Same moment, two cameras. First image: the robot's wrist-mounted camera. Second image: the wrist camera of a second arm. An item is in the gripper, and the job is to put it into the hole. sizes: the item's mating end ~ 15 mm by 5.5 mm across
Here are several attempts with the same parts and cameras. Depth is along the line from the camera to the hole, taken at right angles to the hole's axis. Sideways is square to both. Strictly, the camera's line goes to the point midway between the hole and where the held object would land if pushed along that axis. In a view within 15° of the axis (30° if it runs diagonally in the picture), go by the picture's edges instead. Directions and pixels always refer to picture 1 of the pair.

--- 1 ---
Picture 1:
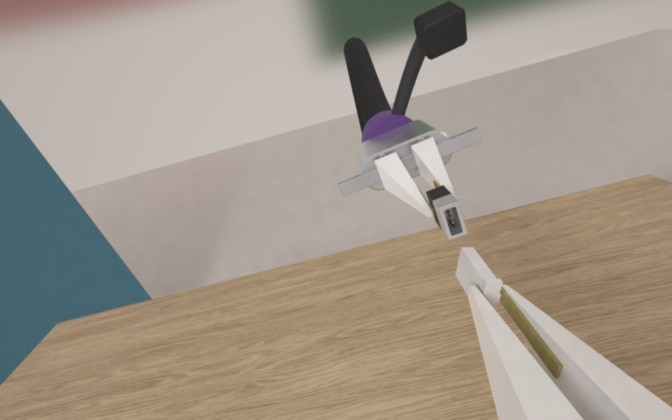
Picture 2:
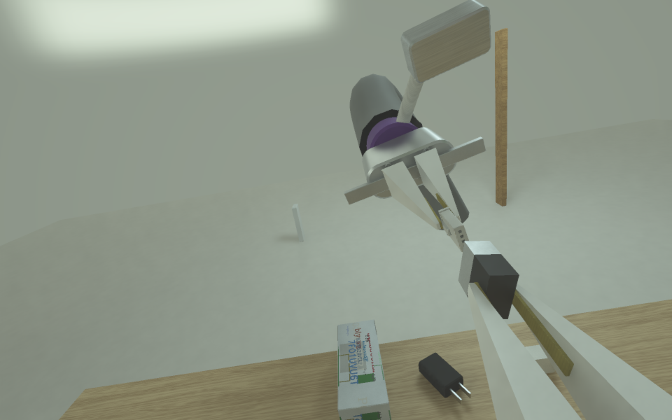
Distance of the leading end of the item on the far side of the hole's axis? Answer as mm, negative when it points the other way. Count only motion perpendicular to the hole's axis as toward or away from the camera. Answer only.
3
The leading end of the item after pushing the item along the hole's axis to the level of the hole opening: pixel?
[444, 232]
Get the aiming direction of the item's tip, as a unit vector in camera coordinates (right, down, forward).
[-0.04, -0.45, 0.89]

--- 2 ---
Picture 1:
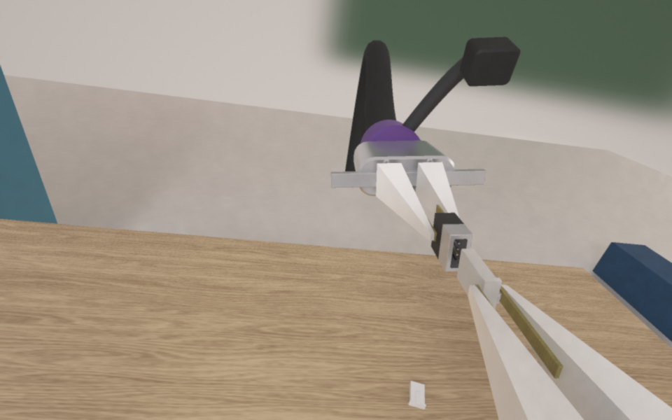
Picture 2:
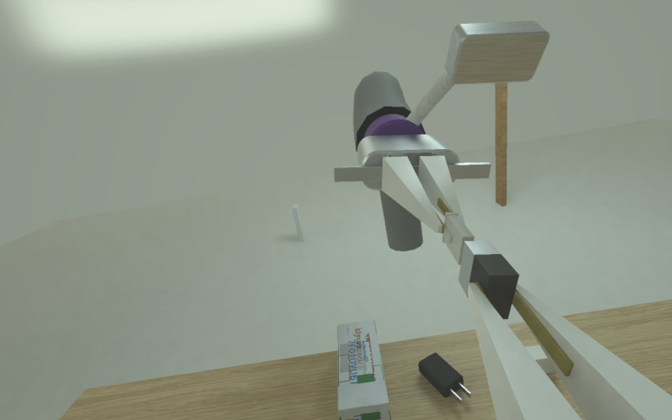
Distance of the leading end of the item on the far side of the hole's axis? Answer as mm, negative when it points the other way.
0
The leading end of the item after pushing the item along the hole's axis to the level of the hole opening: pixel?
[458, 253]
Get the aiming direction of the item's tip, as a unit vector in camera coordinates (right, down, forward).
[-0.02, -0.41, 0.91]

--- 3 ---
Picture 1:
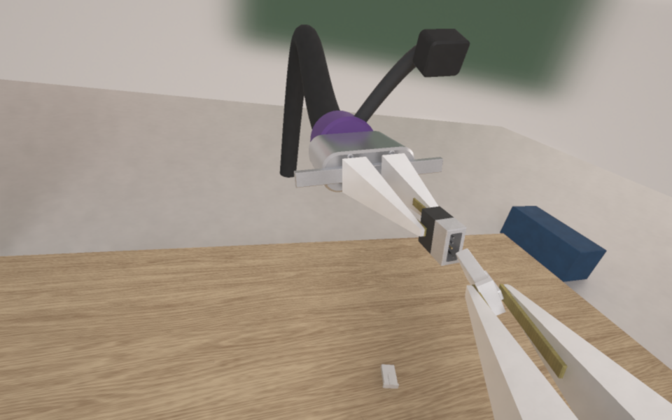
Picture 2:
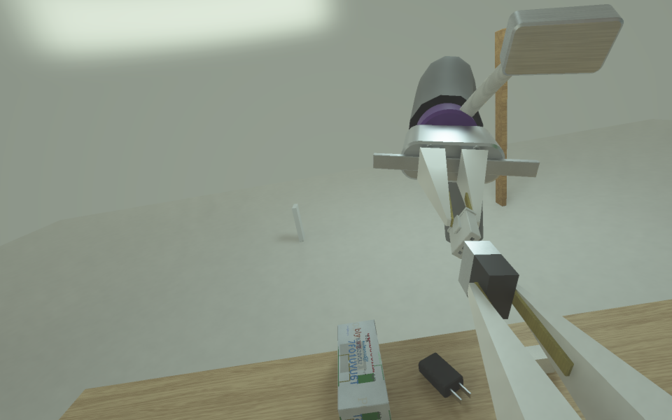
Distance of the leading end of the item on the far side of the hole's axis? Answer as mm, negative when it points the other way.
-1
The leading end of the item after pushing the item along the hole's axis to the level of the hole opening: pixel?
[451, 248]
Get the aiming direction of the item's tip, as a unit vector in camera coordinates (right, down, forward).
[-0.02, -0.41, 0.91]

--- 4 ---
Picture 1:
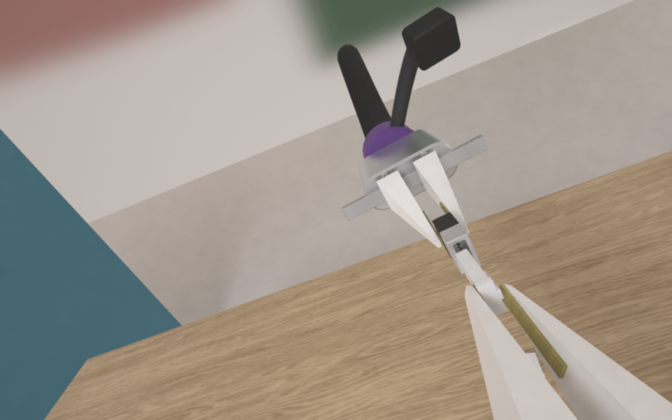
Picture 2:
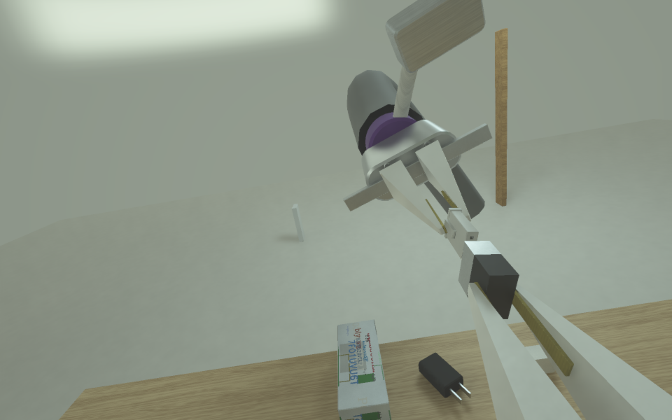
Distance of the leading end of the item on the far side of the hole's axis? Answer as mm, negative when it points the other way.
-2
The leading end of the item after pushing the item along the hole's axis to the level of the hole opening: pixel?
[459, 253]
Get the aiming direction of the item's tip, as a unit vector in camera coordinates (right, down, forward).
[-0.02, -0.40, 0.92]

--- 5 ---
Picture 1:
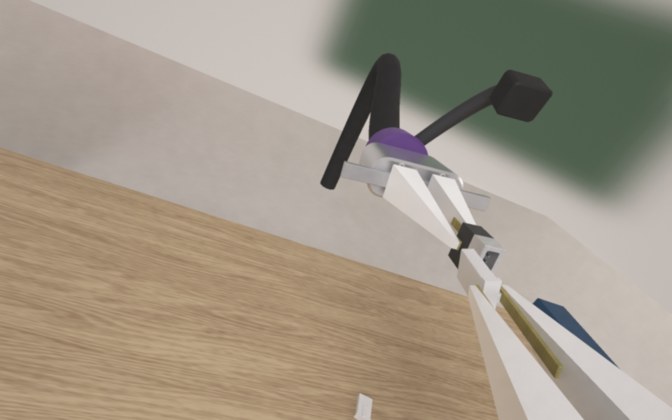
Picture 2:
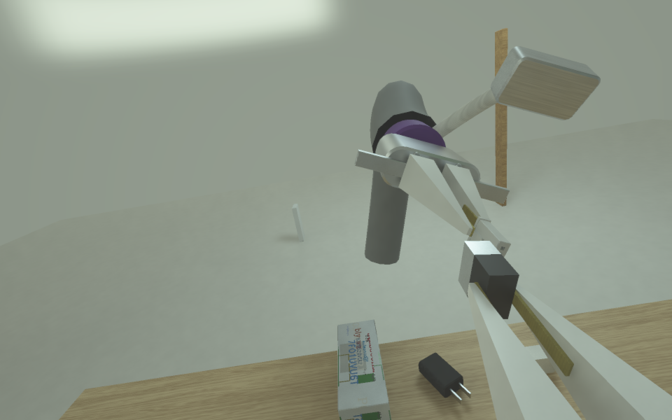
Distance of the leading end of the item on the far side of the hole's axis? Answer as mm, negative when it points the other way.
-10
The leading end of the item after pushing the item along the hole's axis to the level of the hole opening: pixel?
[463, 261]
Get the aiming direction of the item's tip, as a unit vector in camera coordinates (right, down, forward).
[-0.02, -0.41, 0.91]

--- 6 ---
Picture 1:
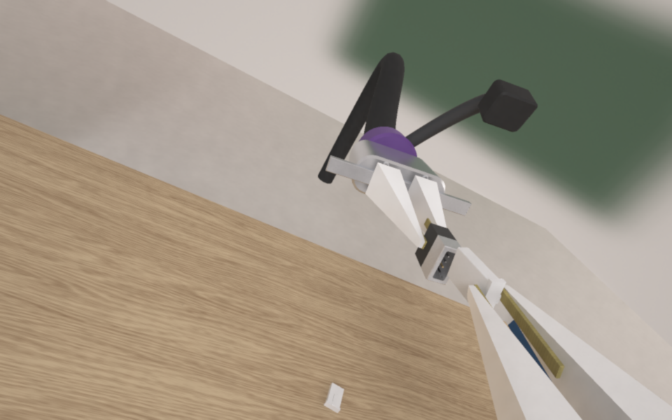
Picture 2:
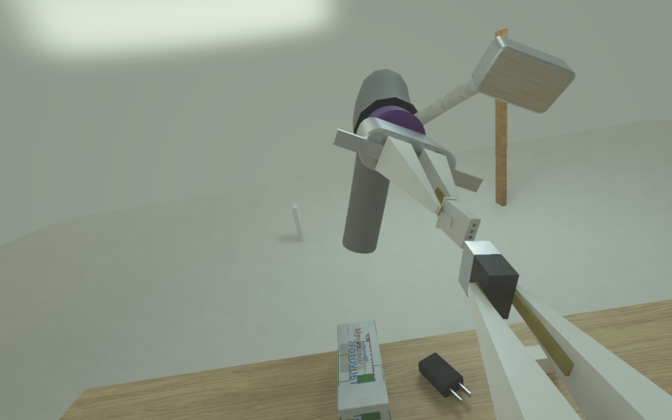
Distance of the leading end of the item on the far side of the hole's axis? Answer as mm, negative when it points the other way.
-6
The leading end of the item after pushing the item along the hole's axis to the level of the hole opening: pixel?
[451, 251]
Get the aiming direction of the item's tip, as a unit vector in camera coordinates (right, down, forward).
[-0.19, -0.45, 0.87]
